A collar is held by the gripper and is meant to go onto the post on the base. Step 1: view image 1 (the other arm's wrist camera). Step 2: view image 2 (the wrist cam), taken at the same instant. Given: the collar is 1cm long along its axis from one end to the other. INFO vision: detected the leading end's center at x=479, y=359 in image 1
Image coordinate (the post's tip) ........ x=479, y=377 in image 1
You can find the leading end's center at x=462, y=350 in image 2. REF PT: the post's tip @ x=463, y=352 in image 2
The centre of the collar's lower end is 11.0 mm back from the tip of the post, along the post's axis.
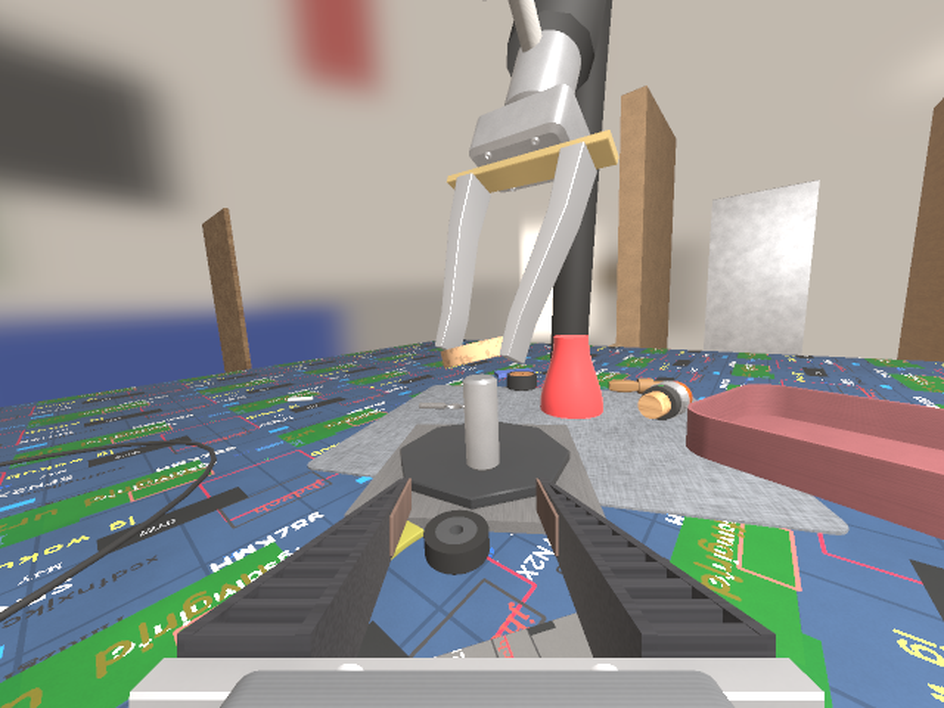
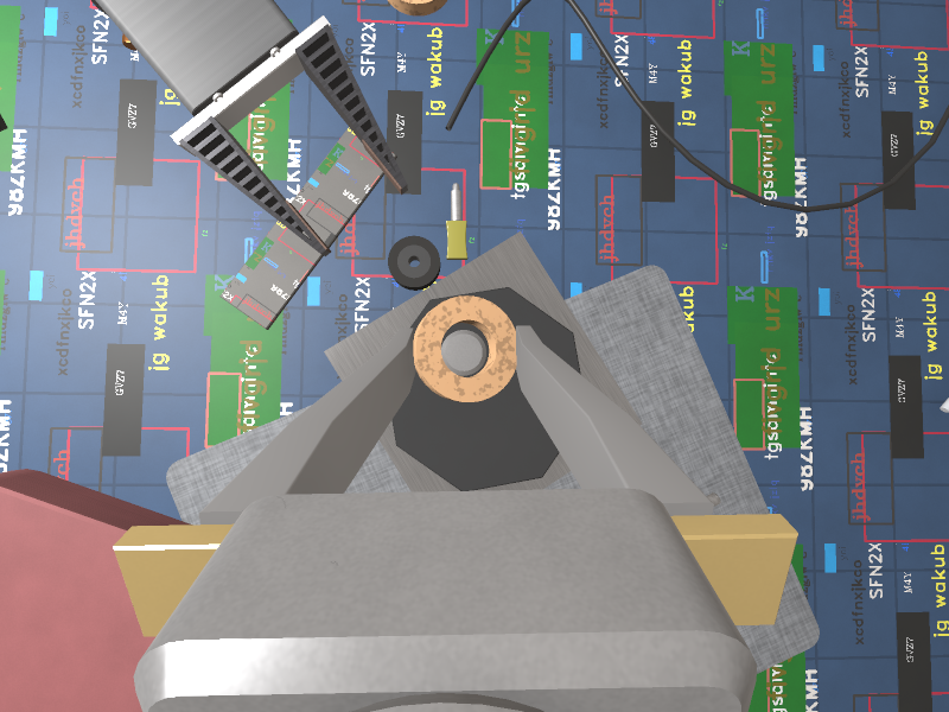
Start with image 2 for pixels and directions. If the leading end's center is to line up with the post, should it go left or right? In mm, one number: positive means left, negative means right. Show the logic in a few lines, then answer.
Leading end at x=462, y=350, post at x=463, y=352
Gap along the axis ≈ 11.0 mm
Pushed straight on, it lands at x=462, y=351
Its miss has a component of 1.6 px left
Scale that way ≈ 2.2 px/mm
Offset = 1.6 / 2.2 = 0.7 mm
So: -0.7
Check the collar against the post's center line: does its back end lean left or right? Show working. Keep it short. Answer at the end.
Leading end at x=462, y=350
10 mm back along its center line: x=469, y=348
If it were straight, that would be at x=463, y=348
The difference has a component of 5.7 px right
At about 2.43 px/mm, that's 5.7 / 2.43 = 2.3 mm
Its back end leans asin(2.3 / 10) = 13° that way, so its leading end points left
So: right
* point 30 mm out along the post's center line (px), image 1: x=477, y=328
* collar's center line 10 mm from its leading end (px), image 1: x=475, y=343
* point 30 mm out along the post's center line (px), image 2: x=466, y=348
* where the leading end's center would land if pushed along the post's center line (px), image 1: x=480, y=377
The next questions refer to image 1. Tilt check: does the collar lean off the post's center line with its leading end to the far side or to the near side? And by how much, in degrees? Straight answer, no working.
near side, 8°
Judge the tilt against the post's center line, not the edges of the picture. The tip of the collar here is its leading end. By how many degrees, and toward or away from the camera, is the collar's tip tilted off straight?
8 degrees, toward the camera.
